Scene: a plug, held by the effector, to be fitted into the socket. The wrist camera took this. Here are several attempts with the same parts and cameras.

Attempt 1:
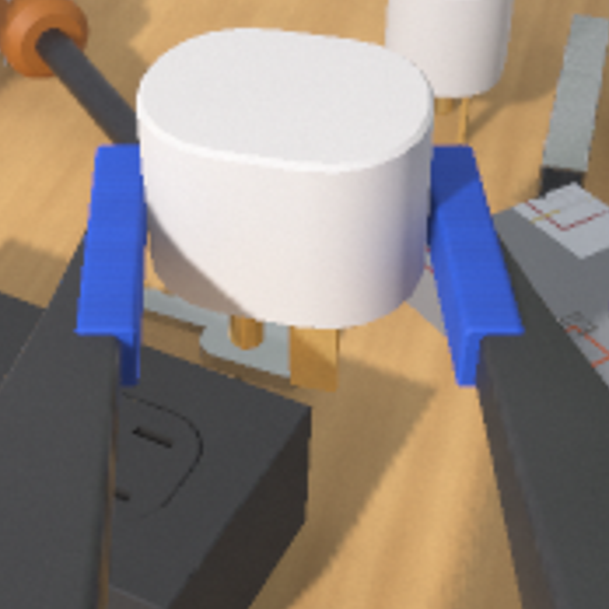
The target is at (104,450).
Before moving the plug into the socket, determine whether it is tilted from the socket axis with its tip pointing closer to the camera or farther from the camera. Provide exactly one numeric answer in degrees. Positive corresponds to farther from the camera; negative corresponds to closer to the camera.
5

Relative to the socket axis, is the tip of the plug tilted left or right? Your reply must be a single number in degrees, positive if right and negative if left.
3

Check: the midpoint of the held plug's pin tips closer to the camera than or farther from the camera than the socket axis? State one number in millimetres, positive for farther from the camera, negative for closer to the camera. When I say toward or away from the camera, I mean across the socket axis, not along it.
-7.8

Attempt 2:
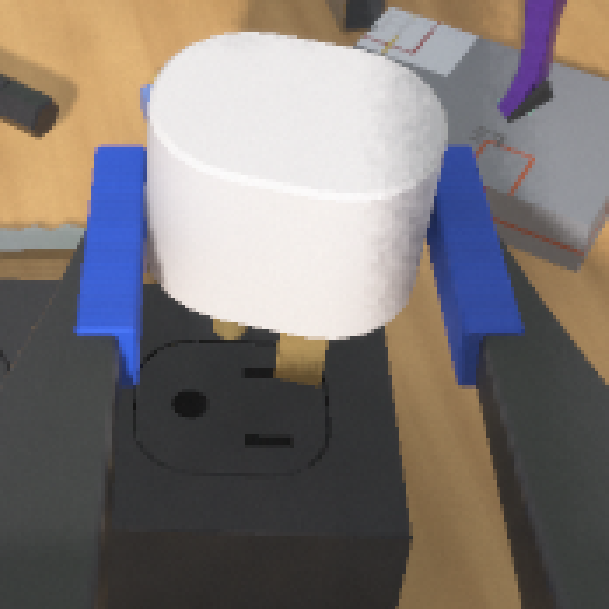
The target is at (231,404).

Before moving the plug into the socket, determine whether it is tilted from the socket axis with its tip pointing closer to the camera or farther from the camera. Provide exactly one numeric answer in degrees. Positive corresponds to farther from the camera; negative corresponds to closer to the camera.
5

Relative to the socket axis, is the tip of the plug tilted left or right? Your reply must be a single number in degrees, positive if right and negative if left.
-1

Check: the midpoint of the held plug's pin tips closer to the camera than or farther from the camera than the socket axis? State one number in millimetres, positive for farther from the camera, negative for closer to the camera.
4.6

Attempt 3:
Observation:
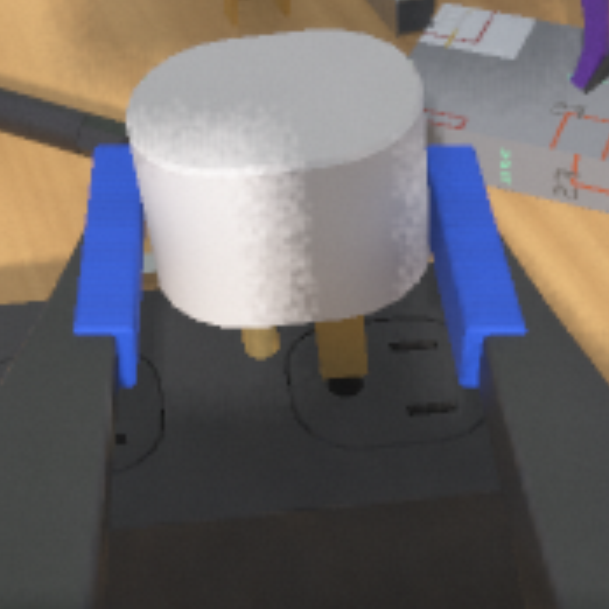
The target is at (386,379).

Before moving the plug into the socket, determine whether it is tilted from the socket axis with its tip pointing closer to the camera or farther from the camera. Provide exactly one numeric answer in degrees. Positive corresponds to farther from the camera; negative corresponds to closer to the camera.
4

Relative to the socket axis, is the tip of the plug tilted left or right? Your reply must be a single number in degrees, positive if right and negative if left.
4

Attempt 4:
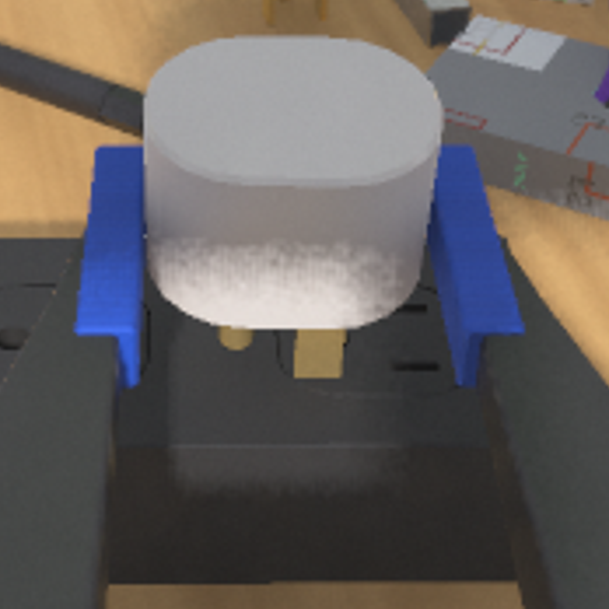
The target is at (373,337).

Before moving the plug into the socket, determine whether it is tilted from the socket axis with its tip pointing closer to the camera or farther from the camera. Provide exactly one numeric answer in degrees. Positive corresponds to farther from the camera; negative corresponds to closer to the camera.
10

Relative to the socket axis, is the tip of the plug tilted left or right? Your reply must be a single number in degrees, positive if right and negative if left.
-1

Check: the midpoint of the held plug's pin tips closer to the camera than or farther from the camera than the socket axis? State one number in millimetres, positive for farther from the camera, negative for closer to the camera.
-4.9

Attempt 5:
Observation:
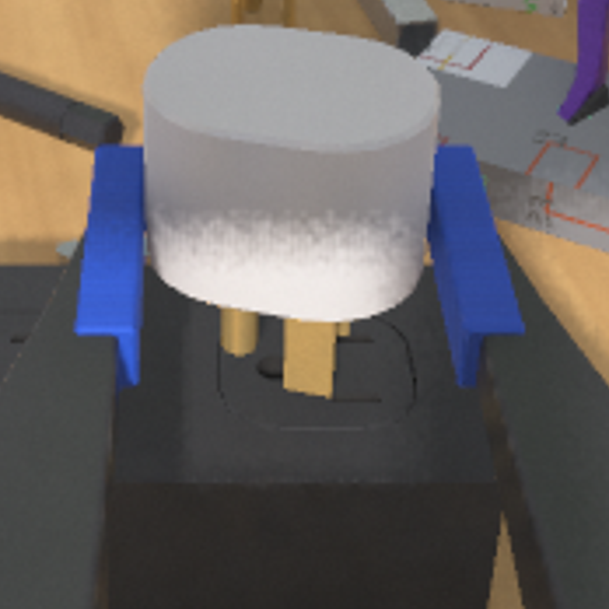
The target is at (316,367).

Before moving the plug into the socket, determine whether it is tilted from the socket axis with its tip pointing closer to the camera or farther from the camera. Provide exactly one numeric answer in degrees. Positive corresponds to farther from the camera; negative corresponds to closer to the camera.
0

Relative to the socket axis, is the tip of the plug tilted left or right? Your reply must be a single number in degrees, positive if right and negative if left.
0

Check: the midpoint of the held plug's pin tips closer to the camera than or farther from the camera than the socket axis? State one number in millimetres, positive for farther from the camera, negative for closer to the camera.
-4.9

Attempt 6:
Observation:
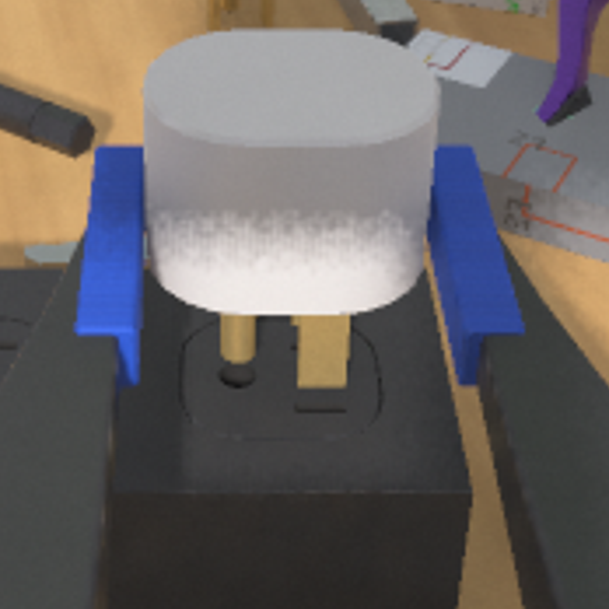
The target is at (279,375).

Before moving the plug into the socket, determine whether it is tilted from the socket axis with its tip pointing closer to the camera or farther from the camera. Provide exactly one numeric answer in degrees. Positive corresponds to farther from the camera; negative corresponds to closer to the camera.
0

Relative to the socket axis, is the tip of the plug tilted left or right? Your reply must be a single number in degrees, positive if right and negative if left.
0

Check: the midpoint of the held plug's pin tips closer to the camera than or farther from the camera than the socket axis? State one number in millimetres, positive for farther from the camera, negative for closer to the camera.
0.0

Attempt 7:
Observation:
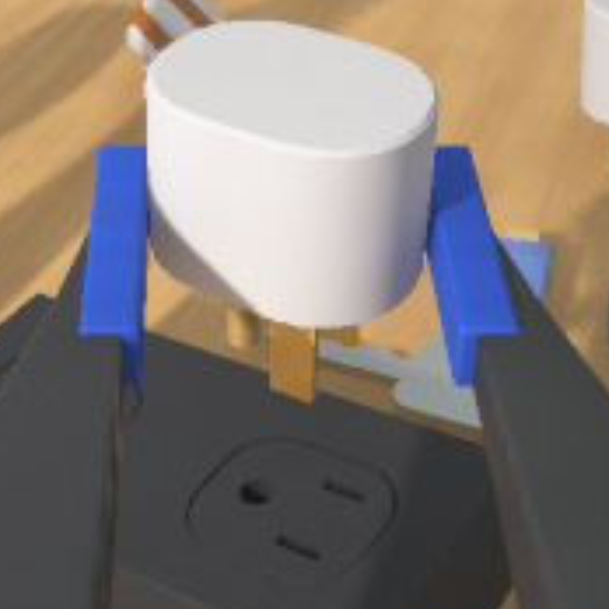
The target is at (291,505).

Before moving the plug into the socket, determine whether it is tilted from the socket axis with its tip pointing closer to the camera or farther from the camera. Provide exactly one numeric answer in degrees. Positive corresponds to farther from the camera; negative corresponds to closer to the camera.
3

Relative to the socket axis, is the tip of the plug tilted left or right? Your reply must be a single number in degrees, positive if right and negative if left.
-5

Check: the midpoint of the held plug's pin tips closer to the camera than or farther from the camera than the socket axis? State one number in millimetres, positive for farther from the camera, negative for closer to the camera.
3.9
